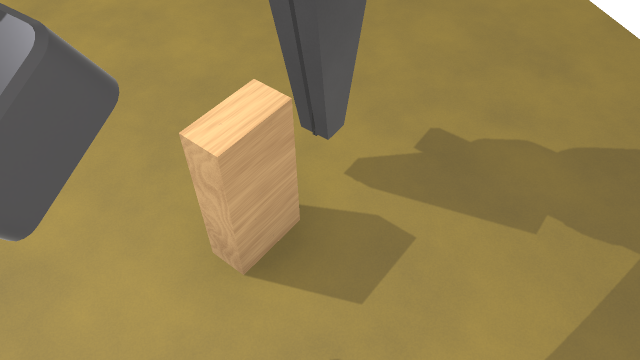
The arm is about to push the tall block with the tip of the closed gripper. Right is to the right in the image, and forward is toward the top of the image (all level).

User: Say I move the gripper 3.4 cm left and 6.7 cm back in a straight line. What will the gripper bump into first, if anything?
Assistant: The tall block
